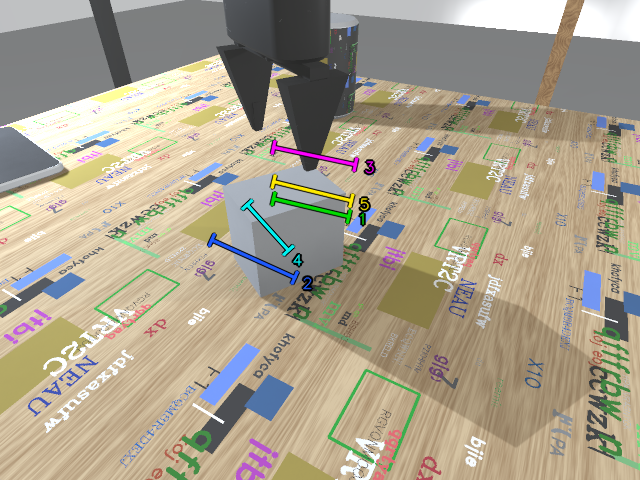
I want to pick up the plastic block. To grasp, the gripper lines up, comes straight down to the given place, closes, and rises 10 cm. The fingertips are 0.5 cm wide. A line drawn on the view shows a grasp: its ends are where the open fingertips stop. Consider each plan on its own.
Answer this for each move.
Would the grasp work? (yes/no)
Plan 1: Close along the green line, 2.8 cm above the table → no
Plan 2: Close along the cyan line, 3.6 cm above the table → yes
